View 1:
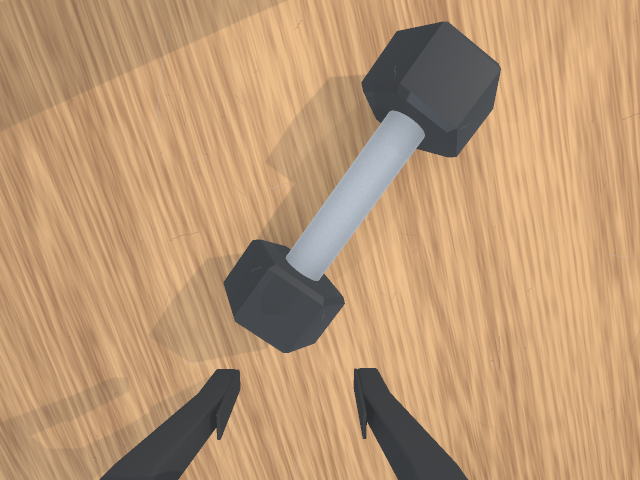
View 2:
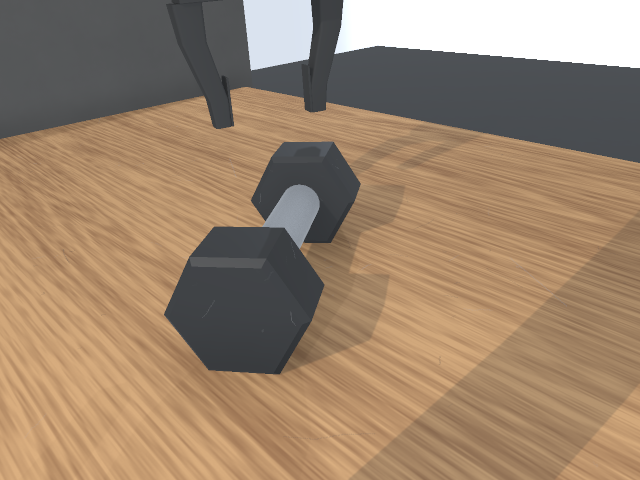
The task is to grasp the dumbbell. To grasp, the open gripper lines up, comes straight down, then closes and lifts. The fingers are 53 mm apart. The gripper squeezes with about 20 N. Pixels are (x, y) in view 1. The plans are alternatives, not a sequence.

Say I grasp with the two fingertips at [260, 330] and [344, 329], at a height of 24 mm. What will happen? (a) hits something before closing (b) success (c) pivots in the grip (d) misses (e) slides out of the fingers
e

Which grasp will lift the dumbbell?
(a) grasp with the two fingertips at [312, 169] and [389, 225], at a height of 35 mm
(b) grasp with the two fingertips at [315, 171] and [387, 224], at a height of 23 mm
(b)

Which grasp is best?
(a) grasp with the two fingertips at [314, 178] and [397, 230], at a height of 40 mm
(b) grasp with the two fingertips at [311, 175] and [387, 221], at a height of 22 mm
(b)
